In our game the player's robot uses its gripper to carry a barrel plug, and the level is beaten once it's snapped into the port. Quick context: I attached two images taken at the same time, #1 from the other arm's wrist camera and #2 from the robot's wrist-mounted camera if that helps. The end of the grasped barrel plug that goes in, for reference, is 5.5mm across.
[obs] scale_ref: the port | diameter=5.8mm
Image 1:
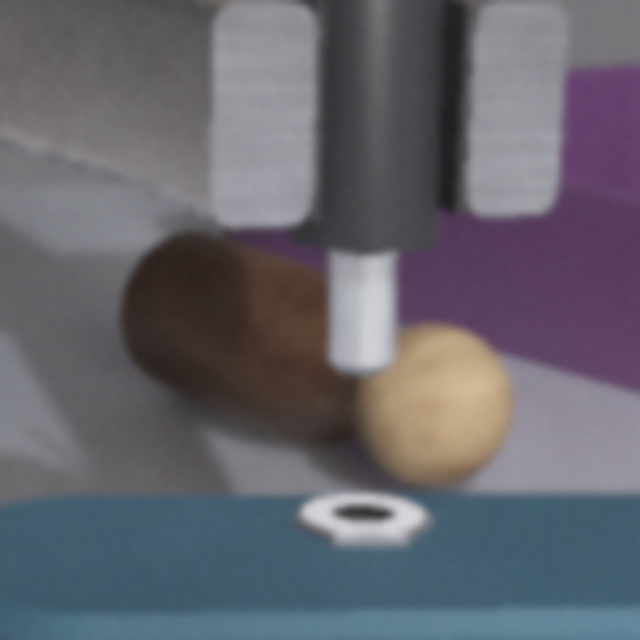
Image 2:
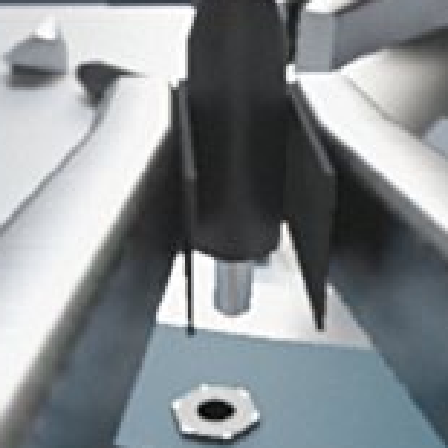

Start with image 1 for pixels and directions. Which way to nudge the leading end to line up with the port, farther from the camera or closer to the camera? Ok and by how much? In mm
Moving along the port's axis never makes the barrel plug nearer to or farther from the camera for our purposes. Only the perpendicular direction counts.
farther, 3.9 mm

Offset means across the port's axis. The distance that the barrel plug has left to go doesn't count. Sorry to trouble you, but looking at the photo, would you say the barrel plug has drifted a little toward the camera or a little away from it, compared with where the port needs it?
toward

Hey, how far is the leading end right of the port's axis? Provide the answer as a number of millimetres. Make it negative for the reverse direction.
-0.5

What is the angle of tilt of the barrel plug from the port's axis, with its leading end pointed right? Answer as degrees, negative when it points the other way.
1

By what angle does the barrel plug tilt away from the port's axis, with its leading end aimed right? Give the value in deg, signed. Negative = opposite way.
1
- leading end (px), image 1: (360, 369)
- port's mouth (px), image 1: (363, 513)
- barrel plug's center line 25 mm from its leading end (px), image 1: (365, 67)
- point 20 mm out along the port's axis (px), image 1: (369, 289)
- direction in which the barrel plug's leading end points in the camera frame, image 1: [-0.06, 0.94, 0.34]
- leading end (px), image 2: (232, 311)
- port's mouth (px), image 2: (215, 410)
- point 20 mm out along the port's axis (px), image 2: (217, 284)
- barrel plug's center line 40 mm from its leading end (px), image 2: (236, 15)
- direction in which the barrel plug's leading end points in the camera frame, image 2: [0.02, 0.93, 0.36]
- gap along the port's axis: 14.0 mm
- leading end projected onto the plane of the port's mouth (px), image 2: (229, 395)
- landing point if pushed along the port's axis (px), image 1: (356, 526)

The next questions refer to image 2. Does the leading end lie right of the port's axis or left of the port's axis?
right

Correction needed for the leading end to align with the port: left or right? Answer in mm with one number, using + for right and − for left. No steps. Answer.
-1.9
